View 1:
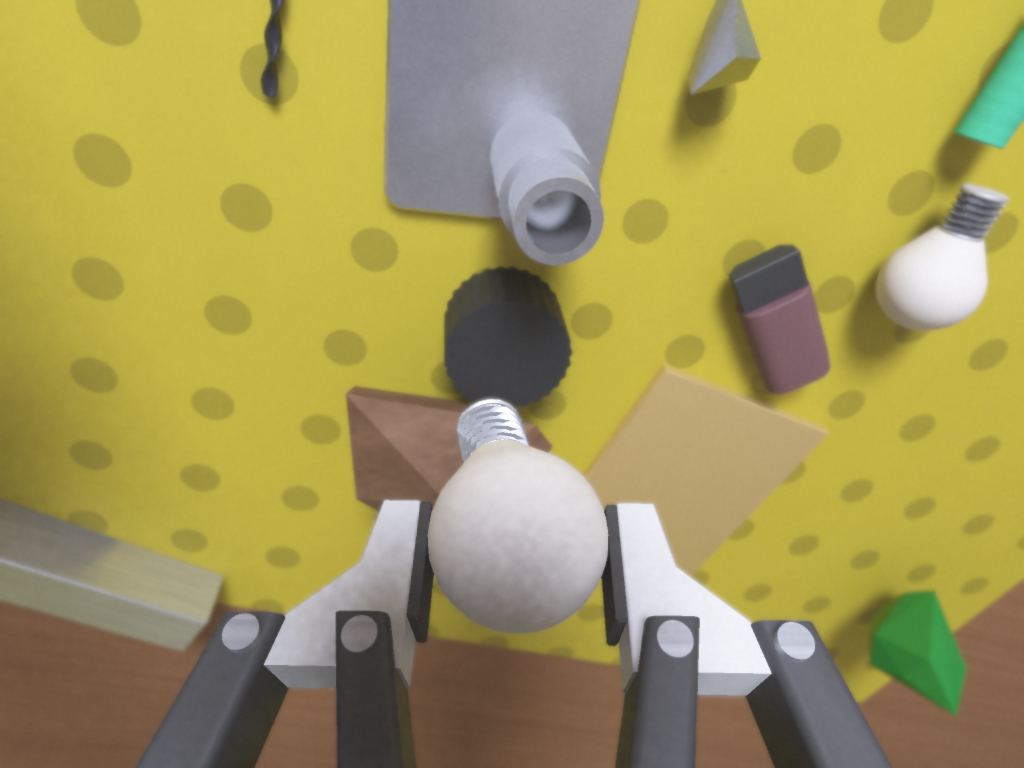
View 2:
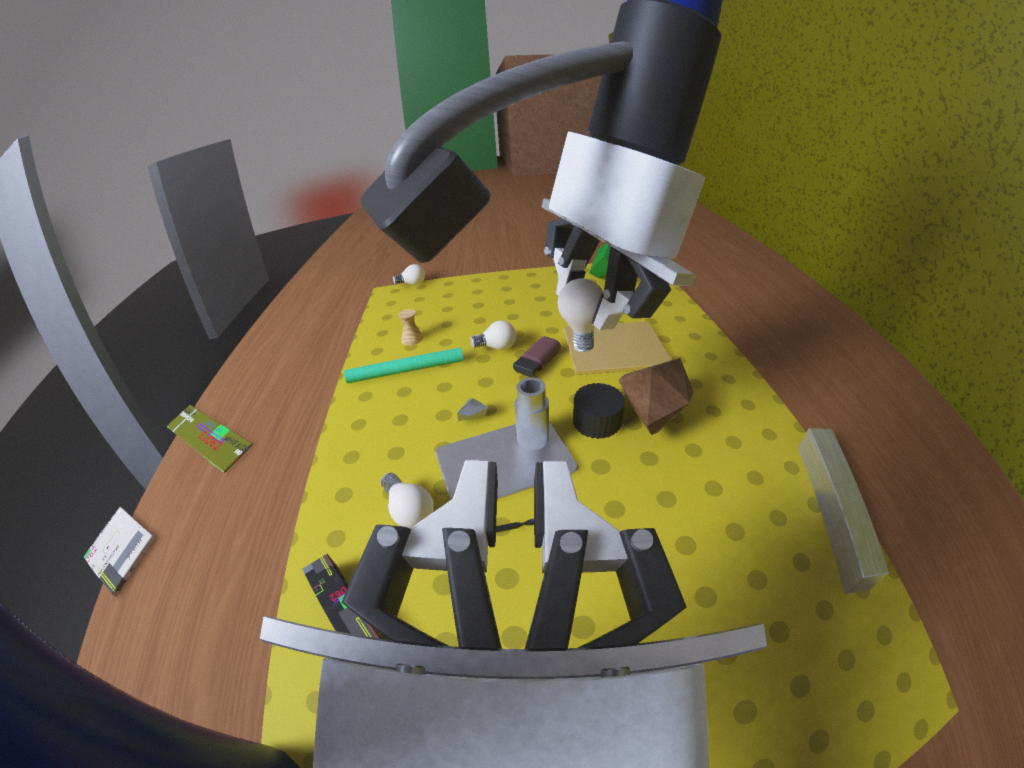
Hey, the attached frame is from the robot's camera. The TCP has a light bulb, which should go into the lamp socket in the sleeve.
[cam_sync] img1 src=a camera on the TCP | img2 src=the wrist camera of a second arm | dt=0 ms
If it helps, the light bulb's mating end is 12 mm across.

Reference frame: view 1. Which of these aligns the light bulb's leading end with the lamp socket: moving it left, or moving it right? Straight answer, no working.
right

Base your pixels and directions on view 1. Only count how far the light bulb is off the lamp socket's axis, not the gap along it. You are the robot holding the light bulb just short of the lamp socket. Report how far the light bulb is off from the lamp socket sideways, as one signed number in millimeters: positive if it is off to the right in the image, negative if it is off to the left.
-20.7 mm

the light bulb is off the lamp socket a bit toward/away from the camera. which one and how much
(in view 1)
away, 23.6 mm

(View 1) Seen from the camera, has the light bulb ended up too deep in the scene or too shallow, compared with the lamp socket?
Too deep

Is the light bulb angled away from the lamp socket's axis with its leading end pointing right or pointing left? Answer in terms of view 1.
left

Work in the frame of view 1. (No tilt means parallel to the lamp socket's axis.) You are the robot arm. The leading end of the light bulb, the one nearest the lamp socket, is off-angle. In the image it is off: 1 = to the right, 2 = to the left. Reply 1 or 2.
2
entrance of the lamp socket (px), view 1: [558, 223]
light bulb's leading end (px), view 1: [488, 423]
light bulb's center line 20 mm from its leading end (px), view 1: [508, 501]
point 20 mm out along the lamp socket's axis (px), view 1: [575, 266]
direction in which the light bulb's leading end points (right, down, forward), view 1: [-0.19, -0.57, 0.80]
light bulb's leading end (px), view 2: [584, 347]
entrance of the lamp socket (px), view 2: [531, 386]
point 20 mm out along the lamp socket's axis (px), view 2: [529, 359]
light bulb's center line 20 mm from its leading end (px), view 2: [582, 315]
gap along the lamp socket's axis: 28.1 mm
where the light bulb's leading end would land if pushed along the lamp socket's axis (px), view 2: [582, 385]
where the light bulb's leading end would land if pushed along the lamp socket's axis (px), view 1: [481, 343]
